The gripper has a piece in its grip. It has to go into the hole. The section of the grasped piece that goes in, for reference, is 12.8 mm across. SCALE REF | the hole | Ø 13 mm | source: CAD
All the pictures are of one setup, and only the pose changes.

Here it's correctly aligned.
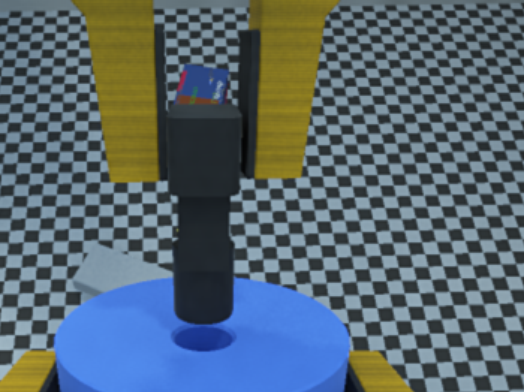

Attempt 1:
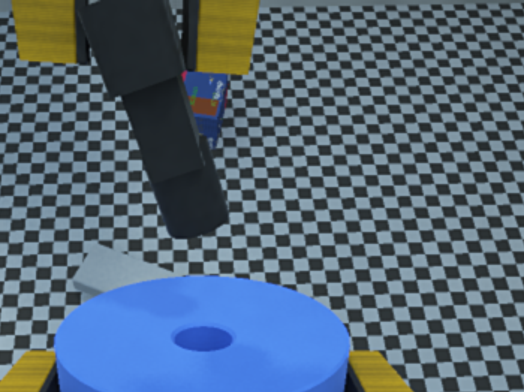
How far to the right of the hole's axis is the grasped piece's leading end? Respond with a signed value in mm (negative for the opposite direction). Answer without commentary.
-1
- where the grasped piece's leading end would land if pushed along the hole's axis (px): (199, 339)

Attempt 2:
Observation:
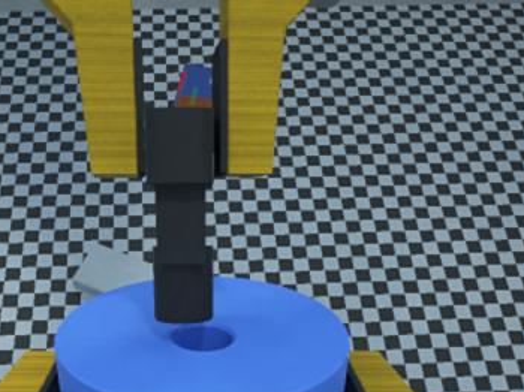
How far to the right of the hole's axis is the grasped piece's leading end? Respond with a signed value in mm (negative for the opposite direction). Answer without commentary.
-4
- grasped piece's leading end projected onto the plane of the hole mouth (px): (184, 337)

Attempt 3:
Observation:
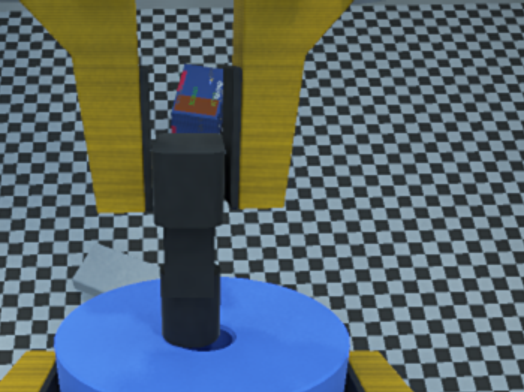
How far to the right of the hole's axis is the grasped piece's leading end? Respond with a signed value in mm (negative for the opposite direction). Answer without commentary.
-3
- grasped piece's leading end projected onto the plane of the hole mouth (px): (190, 336)

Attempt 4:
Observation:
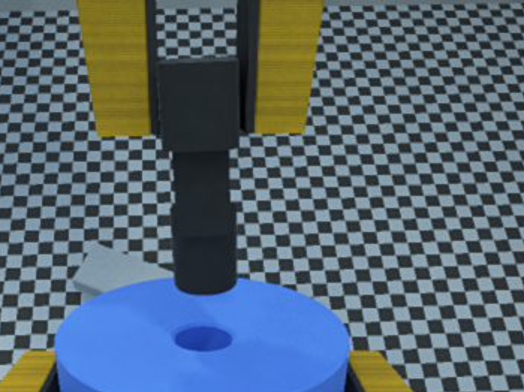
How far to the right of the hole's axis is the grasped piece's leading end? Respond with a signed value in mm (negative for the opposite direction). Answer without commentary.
0
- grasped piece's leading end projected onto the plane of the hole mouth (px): (205, 345)

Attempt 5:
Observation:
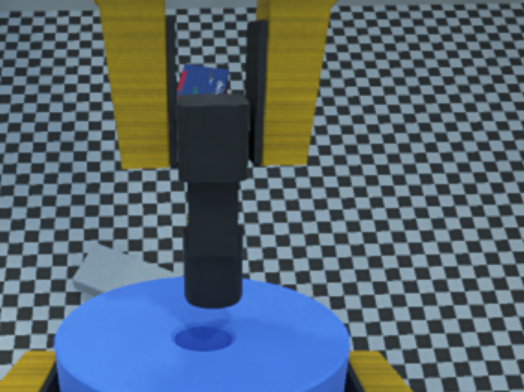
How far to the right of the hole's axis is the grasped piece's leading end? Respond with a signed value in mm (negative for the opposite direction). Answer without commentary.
2
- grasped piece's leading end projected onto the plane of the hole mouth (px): (213, 326)
